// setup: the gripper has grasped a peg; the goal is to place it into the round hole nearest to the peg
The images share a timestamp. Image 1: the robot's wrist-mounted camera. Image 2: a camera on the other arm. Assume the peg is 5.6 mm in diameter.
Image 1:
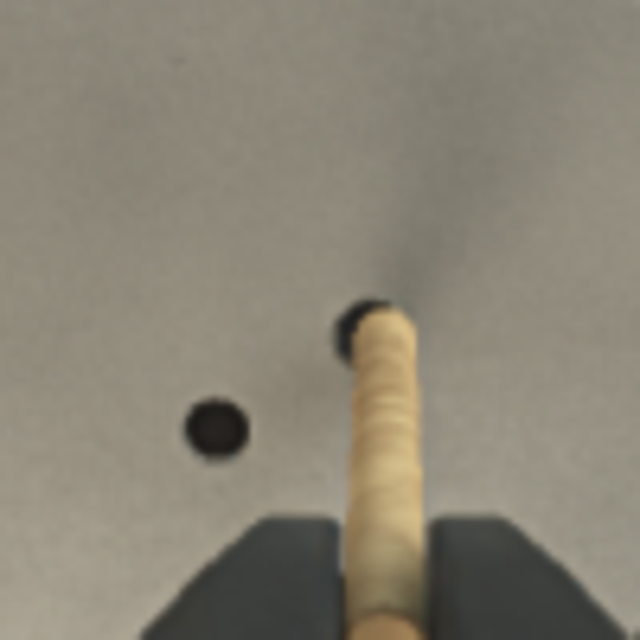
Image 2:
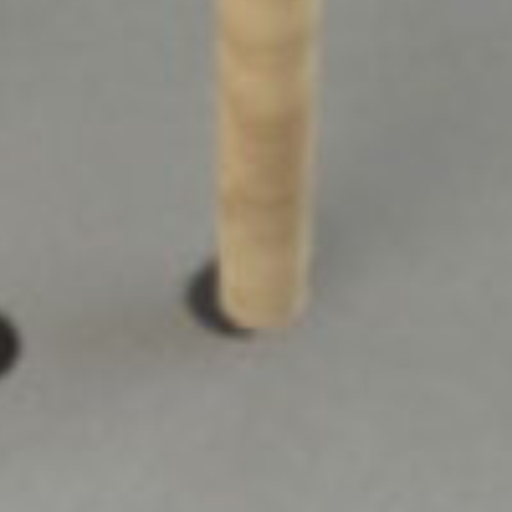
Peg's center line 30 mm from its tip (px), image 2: (267, 37)
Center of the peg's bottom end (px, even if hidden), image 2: (263, 294)
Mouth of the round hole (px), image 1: (368, 335)
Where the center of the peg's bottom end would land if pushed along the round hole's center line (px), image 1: (386, 335)
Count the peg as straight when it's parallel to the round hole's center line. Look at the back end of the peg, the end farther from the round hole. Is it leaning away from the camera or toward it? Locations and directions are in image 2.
Toward it
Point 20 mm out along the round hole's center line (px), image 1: (366, 390)
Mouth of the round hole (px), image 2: (237, 289)
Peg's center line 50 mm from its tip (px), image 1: (384, 537)
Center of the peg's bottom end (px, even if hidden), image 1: (386, 336)
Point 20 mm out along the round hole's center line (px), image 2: (245, 110)
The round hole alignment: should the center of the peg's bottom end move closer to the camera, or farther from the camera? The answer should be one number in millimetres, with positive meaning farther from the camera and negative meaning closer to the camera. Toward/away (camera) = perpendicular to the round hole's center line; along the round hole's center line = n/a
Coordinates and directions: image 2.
0
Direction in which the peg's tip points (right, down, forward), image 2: [0.01, 0.50, 0.87]
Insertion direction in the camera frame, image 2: [-0.01, 0.54, 0.84]
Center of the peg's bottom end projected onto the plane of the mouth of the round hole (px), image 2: (262, 297)
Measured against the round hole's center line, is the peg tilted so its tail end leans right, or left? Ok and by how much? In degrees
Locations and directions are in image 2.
Left, 1 degree
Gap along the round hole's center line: 0 mm
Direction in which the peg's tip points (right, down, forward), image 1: [0.00, -0.37, 0.93]
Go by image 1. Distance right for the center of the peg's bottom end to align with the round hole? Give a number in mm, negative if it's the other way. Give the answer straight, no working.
-2
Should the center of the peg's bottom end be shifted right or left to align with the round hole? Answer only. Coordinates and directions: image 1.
Left
